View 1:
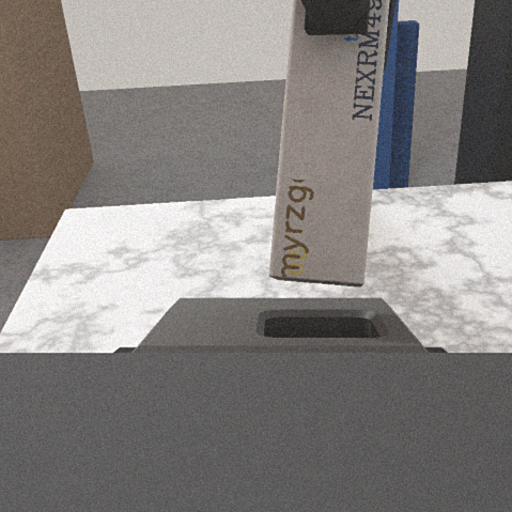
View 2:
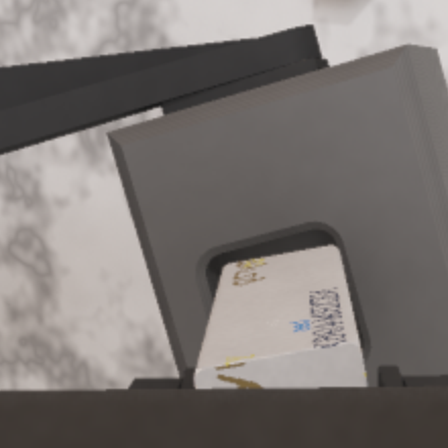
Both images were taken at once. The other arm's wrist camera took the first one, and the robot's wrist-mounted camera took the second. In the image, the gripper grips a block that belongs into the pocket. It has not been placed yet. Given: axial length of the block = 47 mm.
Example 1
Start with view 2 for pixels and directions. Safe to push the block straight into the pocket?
Not yet. Tilt the block's tail end 12° left, pivoting on its tip. Twist it 6° counterclockwise, as seen from its tail end. Move the block 2 mm left. Then guide it straight in.

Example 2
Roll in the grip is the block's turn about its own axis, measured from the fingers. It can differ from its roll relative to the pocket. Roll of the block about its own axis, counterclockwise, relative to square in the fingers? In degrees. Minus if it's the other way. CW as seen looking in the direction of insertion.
10
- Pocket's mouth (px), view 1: (320, 322)
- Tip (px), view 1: (317, 282)
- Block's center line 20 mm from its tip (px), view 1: (328, 159)
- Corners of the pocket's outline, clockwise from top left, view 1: (265, 310), (369, 310), (385, 336), (262, 336)
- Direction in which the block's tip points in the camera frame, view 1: [-0.09, 1.00, 0.01]
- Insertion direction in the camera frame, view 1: [0.00, 0.98, 0.20]
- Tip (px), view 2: (290, 311)
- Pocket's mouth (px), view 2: (282, 309)
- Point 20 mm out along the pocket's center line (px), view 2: (244, 343)
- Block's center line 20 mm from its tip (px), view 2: (290, 353)
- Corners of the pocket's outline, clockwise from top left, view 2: (198, 259), (329, 225), (367, 360), (236, 391)
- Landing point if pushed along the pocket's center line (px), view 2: (300, 302)
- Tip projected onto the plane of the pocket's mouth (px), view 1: (317, 318)

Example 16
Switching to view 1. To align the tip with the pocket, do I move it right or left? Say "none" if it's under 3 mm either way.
none

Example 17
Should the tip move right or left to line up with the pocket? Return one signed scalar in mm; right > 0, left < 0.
1
